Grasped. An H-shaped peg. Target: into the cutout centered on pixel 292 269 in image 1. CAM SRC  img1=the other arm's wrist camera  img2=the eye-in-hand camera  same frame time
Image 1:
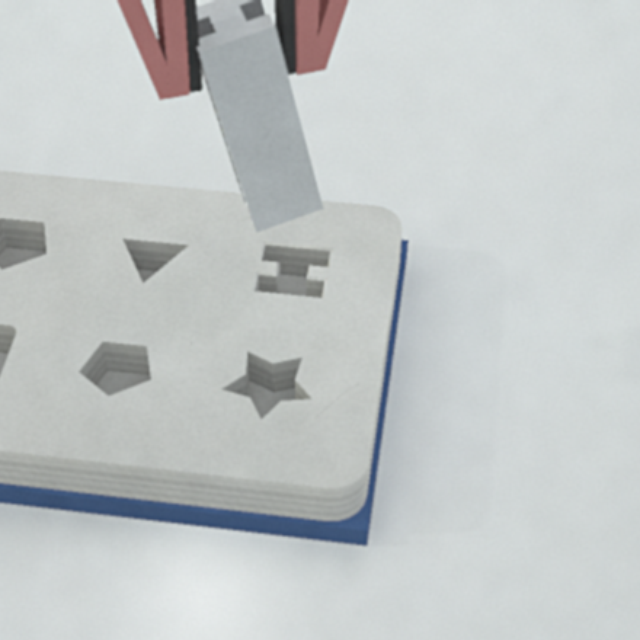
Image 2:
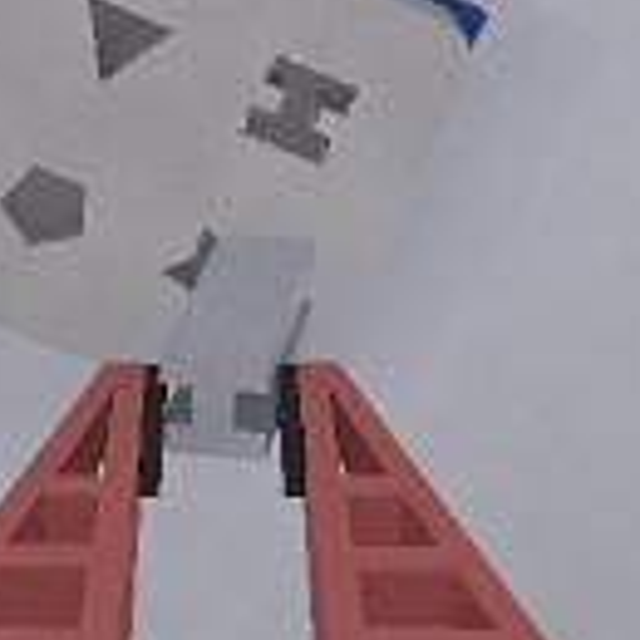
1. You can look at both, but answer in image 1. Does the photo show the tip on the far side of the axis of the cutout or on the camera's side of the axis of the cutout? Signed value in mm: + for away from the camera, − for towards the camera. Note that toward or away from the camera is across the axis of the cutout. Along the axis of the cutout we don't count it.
-12.0

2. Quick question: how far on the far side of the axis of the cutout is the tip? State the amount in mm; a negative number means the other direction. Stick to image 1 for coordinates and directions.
-12.0

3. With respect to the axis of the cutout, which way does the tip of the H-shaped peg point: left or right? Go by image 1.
Right

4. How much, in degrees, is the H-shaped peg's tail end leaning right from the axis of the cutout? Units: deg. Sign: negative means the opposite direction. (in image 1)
-12

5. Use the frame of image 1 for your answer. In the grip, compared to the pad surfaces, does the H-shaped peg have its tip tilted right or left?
Right

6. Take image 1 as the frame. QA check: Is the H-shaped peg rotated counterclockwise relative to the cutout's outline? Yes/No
Yes

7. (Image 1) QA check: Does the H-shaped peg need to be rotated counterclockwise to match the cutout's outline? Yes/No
No

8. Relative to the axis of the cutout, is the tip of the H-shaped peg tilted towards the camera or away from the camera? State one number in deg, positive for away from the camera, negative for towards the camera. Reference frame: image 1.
-1

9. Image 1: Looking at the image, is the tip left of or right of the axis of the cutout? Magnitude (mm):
Left, 1.8 mm

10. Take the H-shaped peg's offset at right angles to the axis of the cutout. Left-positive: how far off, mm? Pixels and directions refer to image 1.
1.8 mm
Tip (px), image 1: (280, 199)
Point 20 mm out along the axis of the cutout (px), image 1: (291, 183)
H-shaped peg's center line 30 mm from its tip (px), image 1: (234, 41)
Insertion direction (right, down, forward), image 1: [0.01, 0.63, 0.77]
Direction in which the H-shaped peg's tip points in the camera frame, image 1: [0.21, 0.63, 0.75]
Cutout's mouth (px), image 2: (299, 112)
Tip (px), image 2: (267, 278)
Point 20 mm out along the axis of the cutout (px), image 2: (307, 171)
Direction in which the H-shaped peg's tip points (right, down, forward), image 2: [0.21, -0.34, 0.92]
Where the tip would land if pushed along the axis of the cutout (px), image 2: (262, 187)
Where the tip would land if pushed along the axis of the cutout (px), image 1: (283, 318)

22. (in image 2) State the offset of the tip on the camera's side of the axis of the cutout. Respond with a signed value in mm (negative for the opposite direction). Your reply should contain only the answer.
-10.5

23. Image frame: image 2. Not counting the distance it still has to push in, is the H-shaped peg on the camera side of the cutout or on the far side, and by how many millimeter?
On the far side, 10.5 mm.
